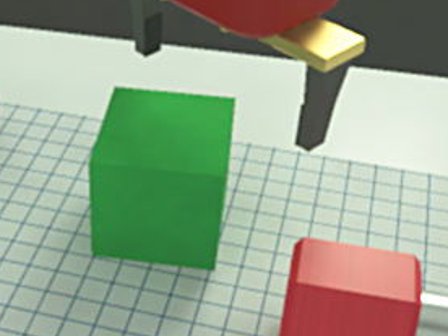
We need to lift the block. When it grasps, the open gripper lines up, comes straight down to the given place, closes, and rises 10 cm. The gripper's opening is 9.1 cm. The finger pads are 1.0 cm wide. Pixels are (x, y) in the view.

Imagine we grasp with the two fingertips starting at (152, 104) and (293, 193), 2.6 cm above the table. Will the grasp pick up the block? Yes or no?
No
